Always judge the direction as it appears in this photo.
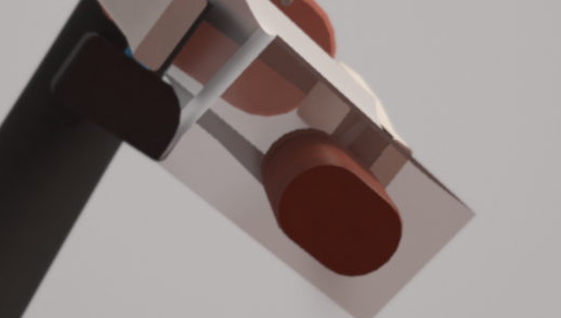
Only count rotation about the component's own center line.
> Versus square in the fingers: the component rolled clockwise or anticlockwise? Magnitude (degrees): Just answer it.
5.3 degrees clockwise
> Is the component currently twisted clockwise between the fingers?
Yes
